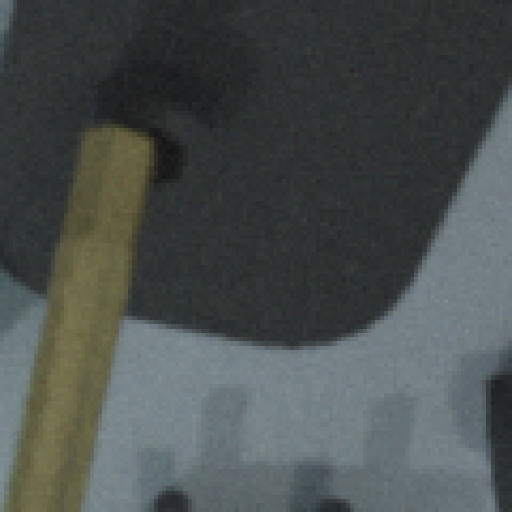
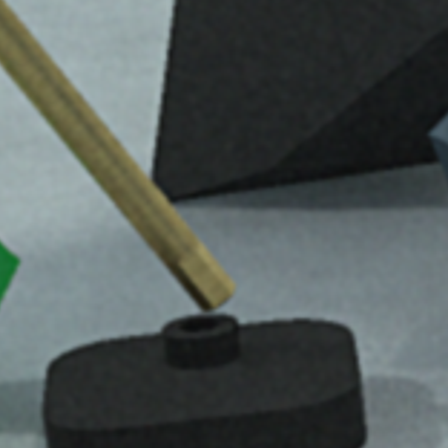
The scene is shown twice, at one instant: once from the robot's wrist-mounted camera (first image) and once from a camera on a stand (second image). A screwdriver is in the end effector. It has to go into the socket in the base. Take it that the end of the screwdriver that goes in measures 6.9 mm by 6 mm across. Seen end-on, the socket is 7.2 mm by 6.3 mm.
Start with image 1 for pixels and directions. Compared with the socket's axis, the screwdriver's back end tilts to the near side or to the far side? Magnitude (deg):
Far side, 31°

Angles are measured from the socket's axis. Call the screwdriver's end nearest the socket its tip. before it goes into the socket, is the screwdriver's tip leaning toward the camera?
yes

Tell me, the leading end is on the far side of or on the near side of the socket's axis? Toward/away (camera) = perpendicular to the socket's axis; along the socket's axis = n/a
Near side

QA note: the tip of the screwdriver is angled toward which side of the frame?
Right

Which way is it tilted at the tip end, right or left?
right

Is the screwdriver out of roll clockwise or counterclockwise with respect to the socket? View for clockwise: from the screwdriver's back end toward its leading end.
Counterclockwise

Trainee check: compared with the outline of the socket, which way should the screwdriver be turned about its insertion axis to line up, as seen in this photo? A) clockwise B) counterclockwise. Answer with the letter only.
A

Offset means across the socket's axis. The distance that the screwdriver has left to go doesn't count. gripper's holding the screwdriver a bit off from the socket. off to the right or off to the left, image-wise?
to the left

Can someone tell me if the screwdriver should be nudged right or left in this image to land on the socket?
It should be nudged right.

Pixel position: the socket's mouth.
(149, 159)

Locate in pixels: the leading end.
(120, 138)

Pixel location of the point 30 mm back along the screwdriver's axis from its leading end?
(50, 471)

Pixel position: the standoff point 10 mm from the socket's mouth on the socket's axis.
(139, 236)

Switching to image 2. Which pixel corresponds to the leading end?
(221, 300)

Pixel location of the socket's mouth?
(199, 325)

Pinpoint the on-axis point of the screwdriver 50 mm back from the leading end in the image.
(22, 57)

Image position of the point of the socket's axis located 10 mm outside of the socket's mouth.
(192, 266)

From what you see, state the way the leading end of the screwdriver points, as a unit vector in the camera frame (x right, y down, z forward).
[0.54, 0.76, 0.37]

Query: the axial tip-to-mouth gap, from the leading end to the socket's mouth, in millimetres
2.7 mm

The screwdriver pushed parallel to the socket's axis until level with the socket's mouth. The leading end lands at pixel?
(223, 316)

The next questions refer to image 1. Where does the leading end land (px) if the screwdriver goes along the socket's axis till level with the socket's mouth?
(123, 118)

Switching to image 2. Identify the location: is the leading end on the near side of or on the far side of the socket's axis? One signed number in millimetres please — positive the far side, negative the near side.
3.2

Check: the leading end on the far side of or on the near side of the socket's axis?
Far side
